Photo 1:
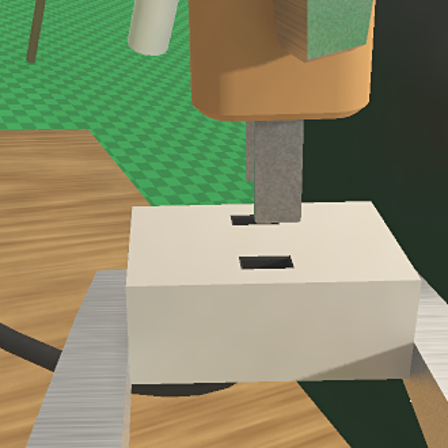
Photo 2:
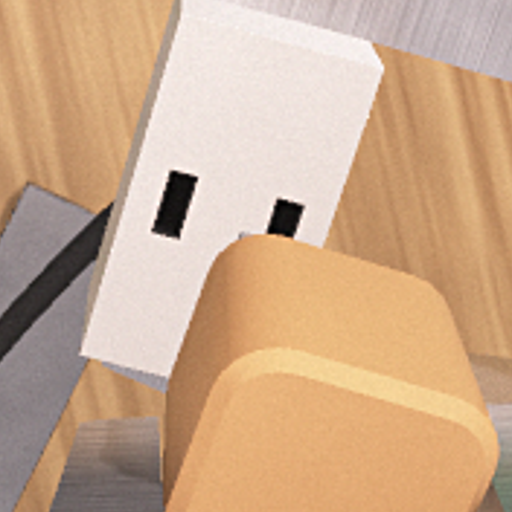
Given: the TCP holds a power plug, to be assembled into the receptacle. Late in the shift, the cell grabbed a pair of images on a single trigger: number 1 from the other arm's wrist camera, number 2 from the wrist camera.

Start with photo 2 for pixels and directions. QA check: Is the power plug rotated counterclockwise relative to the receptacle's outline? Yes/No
No
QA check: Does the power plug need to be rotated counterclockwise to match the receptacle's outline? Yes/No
Yes
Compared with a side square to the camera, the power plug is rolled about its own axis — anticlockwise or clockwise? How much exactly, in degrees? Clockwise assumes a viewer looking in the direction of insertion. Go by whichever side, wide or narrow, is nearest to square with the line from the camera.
27 degrees clockwise
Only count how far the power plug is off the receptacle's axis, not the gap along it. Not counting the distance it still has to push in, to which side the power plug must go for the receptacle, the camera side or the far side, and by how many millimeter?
To the camera side, 2.5 mm.
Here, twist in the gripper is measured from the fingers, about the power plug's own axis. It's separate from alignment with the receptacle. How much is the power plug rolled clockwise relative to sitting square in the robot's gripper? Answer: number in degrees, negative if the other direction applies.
19
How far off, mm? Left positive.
-6.4 mm
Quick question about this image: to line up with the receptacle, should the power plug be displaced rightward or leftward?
It should be displaced leftward.
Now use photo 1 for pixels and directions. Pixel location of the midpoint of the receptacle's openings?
(259, 239)
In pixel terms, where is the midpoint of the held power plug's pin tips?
(271, 199)
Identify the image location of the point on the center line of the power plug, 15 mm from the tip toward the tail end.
(272, 105)
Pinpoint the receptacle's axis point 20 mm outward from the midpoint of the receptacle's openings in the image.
(263, 128)
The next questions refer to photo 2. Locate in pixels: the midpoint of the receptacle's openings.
(227, 218)
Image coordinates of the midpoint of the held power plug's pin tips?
(293, 273)
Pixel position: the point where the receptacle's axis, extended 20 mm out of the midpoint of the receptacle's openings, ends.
(235, 297)
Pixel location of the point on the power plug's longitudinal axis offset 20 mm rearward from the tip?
(308, 370)
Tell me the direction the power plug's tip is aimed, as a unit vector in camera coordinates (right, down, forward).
[0.02, -0.28, 0.96]
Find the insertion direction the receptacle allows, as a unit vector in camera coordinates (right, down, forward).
[0.00, -0.27, 0.96]
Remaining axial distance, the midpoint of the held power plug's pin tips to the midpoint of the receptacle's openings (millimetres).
11.3 mm
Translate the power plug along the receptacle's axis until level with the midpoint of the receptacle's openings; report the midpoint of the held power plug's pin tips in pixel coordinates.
(285, 231)
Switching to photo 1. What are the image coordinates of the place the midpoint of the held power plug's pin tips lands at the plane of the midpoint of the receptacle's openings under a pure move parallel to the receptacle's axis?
(268, 264)
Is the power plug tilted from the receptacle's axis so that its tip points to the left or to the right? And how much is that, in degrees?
1 degree right
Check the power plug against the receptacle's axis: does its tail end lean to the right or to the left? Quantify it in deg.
1 degree left
